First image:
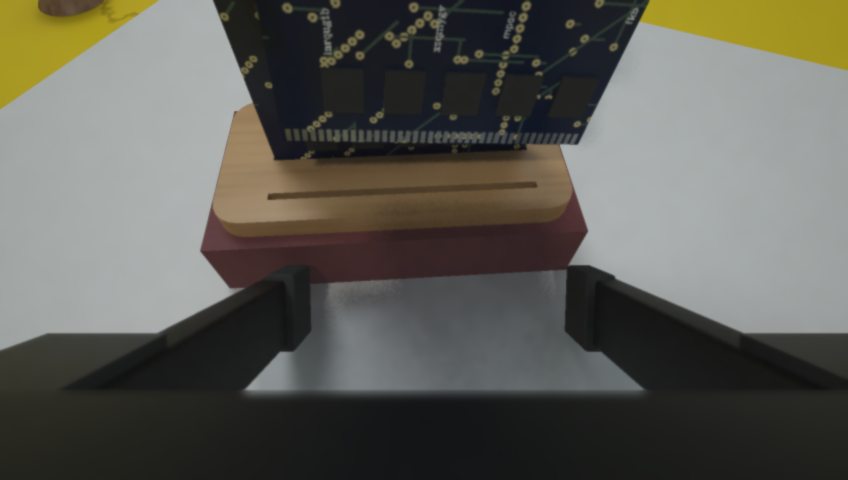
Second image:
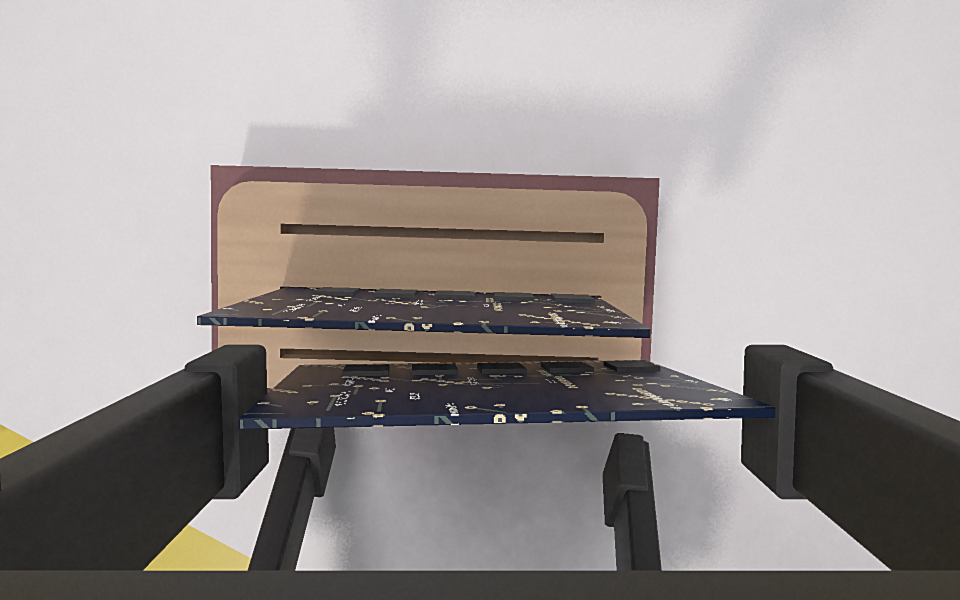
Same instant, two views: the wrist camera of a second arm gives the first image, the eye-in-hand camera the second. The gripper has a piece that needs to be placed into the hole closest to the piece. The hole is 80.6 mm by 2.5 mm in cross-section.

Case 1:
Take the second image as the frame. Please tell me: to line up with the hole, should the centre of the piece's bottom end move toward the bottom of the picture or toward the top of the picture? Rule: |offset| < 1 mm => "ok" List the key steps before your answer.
Leading end at (476, 365), hole at (439, 357)
Gap along the axis ≈ 17.9 mm
Pushed straight in, it lands at (476, 352)
Its miss has a component of 5.1 px toward the top of the picture
Scale that way ≈ 3.91 px/mm
Offset = 5.1 / 3.91 = 1.3 mm
Answer: Down
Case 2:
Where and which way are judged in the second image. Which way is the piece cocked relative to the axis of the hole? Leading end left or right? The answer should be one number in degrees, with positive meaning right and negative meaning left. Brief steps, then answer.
Leading end at (476, 365)
50 mm back along its center line: (504, 401)
If it were straight, that would be at (474, 420)
The difference has a component of 29.6 px right
At about 6.03 px/mm, that's 29.6 / 6.03 = 4.9 mm
Its back end leans asin(4.9 / 50) = 6° that way, so its leading end points left
Answer: -6
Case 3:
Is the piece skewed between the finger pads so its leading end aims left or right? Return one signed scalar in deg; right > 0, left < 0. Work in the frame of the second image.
-6
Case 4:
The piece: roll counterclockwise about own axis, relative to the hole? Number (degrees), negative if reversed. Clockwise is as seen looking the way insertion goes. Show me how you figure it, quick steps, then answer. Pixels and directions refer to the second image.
Across its leading end, its midline runs from (307, 368) to (637, 363)
Matched to the hole, that would run from (307, 363) to (637, 367)
So it's rolled about 2° counterclockwise
Answer: 2
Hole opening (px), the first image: (404, 190)
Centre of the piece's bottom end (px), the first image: (437, 141)
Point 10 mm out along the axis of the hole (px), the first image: (403, 167)
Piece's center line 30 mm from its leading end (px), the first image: (455, 31)
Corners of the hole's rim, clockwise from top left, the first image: (271, 193), (532, 181), (534, 187), (270, 200)
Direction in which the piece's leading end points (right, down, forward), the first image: [-0.10, 0.60, 0.79]
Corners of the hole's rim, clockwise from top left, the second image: (283, 348), (594, 357), (594, 367), (283, 358)
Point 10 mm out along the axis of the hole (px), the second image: (437, 365)
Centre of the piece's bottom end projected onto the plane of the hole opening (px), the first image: (434, 185)
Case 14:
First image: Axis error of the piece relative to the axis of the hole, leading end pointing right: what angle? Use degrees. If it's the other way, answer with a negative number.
-5
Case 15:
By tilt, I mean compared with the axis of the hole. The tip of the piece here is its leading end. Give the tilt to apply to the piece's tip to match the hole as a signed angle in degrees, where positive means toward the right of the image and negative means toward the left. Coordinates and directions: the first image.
+5°
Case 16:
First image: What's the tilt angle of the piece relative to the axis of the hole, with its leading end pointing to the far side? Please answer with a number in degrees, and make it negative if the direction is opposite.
-4
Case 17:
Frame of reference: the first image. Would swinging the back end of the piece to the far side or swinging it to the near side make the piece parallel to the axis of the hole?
Near side
